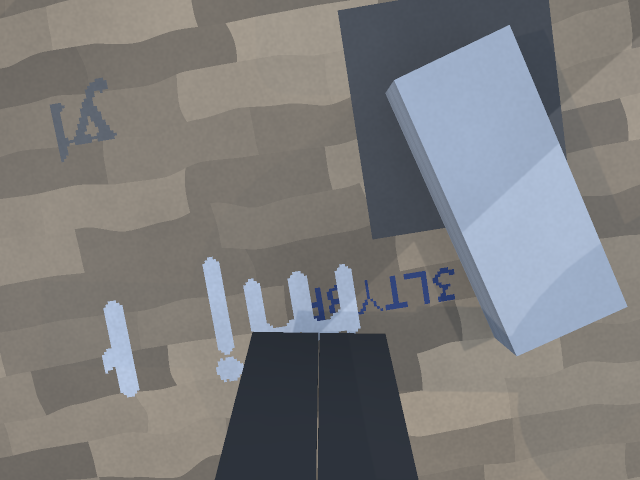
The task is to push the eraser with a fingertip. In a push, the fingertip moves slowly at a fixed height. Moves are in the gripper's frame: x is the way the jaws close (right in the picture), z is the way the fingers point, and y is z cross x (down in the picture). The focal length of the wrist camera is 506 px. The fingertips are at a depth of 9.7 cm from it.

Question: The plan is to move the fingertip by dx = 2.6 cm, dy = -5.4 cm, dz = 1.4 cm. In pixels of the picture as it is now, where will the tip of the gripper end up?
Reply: (464, 63)

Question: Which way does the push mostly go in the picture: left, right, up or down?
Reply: up

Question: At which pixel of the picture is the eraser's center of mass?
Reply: (501, 195)

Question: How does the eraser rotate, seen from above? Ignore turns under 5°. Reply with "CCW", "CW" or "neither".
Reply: CW
